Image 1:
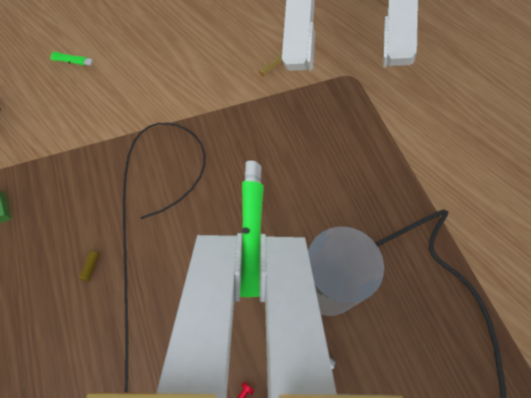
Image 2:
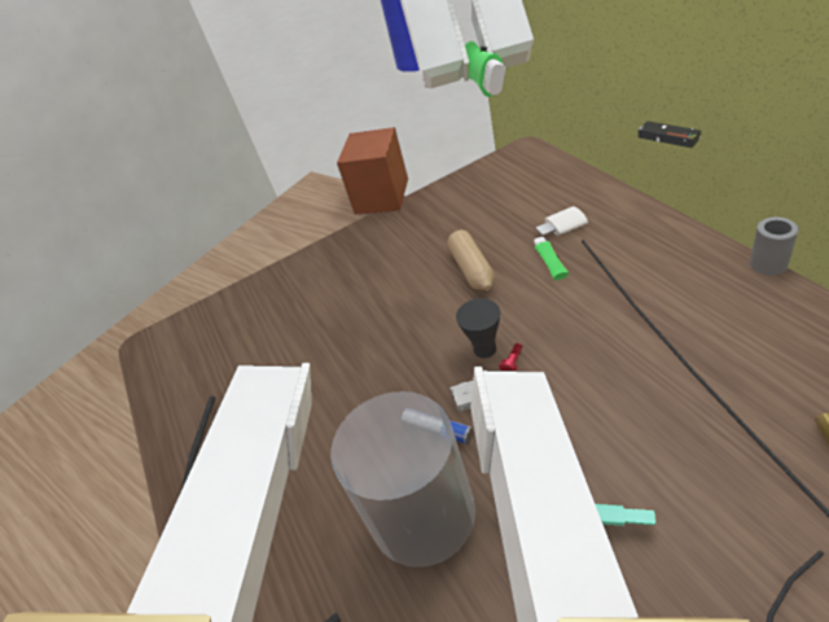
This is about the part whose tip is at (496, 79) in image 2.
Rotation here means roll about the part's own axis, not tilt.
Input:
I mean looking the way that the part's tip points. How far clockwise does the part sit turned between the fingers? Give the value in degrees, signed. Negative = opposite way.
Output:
-21

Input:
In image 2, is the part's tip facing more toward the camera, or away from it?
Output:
Toward
